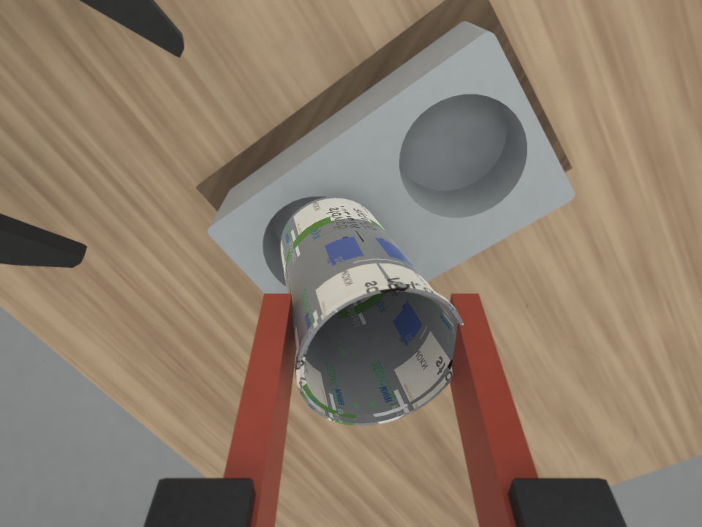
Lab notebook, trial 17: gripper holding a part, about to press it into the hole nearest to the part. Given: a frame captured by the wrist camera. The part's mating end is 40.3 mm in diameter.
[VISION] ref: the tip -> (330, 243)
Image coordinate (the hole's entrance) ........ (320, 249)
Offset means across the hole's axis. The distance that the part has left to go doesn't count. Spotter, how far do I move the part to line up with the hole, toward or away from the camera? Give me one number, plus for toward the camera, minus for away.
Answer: -7.6 mm

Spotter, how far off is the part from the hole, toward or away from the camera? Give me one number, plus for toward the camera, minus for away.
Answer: +7.6 mm

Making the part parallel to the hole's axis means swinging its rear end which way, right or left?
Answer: Left

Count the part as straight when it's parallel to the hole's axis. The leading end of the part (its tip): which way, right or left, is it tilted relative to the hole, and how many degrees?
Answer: Left, 14°

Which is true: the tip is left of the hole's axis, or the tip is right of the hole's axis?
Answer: Right
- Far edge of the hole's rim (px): (316, 297)
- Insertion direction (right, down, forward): [0.00, -0.51, 0.86]
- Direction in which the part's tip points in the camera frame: [-0.24, -0.50, 0.83]
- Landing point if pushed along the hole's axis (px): (331, 234)
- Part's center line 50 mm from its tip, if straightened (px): (324, 317)
